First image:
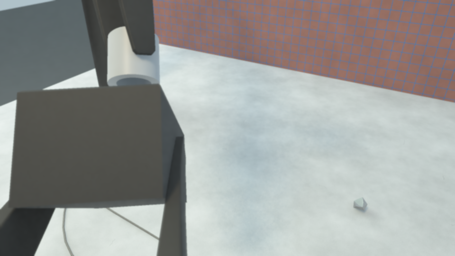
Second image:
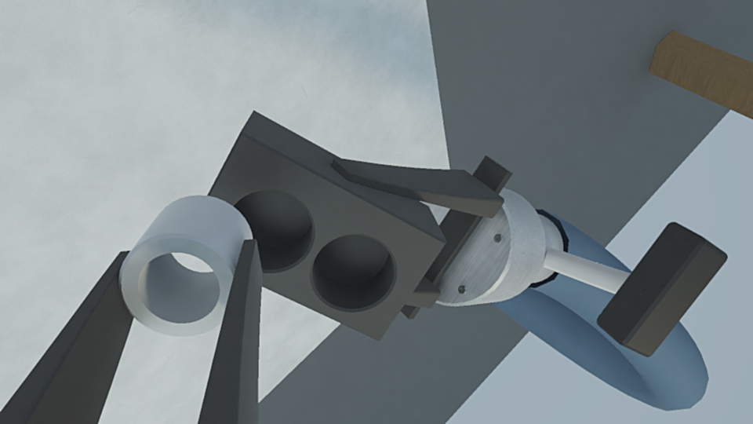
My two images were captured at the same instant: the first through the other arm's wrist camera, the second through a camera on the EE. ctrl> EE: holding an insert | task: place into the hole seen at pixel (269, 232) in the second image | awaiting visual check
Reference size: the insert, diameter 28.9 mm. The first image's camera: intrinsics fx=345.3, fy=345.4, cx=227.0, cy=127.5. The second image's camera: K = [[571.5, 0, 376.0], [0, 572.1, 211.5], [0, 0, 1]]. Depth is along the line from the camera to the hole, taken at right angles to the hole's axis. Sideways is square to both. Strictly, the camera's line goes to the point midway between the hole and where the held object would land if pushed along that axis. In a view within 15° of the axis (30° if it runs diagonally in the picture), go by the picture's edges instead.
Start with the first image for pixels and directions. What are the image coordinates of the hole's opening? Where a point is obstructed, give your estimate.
[125, 126]
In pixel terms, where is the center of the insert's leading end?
[134, 83]
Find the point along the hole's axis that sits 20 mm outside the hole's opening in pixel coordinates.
[125, 88]
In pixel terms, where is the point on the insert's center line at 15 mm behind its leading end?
[134, 59]
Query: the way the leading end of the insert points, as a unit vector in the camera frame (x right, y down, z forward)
[0.07, 0.97, -0.23]
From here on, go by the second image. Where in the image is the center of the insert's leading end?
[202, 242]
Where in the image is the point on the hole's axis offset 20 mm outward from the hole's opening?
[263, 256]
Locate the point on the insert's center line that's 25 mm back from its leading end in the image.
[182, 282]
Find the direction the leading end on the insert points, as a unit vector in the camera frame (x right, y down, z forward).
[-0.08, -0.35, 0.93]
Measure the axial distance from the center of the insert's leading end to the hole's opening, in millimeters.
29.4 mm
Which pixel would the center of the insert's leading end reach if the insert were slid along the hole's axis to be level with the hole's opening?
[219, 207]
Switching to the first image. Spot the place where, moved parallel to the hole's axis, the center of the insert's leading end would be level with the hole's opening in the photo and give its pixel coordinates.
[134, 134]
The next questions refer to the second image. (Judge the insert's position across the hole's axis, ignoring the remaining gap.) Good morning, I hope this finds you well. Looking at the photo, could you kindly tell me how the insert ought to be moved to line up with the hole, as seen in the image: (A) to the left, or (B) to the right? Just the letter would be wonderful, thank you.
B
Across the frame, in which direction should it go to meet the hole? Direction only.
right
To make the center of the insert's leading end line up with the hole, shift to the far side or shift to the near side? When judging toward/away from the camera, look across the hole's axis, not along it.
Far side
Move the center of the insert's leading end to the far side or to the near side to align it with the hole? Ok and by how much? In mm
Far side, 2.9 mm
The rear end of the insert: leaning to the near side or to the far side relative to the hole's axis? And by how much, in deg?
0°
